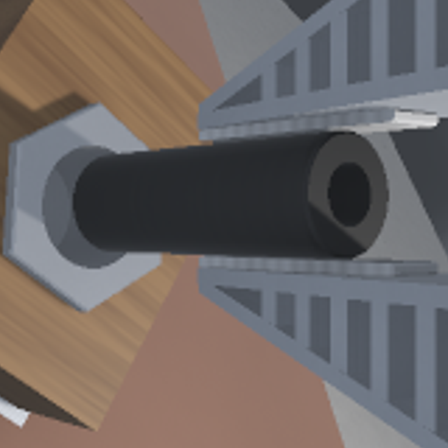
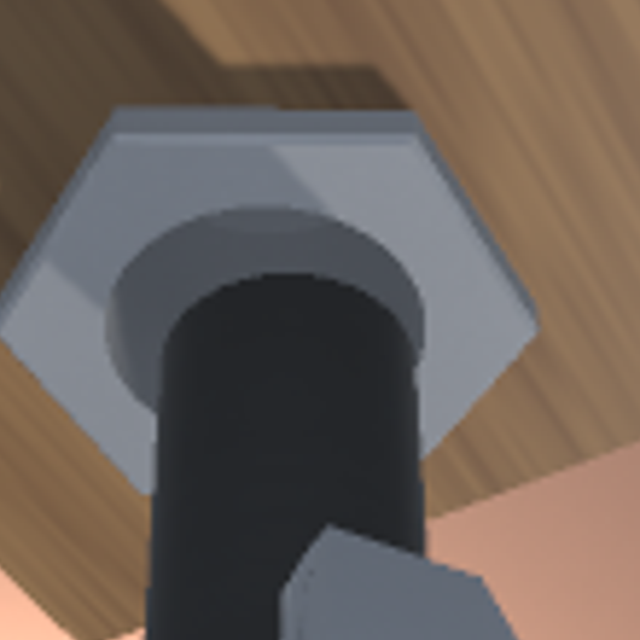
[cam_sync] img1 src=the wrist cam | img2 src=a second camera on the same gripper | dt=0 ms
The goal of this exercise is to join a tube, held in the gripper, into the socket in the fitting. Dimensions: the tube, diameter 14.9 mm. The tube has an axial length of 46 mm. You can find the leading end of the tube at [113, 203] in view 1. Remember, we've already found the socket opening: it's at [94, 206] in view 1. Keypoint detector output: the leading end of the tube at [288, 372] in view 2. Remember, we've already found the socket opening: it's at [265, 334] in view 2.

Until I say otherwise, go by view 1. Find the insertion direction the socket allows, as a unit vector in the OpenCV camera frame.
[-0.61, 0.00, 0.79]
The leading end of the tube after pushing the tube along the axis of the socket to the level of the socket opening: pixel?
[101, 203]
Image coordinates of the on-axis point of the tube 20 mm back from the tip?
[200, 200]
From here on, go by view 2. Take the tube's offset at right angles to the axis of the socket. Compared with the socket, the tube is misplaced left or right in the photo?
Right
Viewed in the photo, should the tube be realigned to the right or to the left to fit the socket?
Left
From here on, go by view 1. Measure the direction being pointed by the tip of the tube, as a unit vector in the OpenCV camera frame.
[-0.61, 0.01, 0.79]
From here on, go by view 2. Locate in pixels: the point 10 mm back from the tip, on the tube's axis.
[288, 496]
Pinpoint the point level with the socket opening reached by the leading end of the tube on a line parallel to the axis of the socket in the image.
[288, 335]
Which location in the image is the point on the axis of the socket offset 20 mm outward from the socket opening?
[262, 589]
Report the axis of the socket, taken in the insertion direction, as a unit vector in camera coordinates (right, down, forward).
[0.00, -0.75, 0.66]
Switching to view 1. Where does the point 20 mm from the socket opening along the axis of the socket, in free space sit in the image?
[178, 204]
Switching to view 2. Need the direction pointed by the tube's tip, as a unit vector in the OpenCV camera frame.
[0.00, -0.75, 0.66]
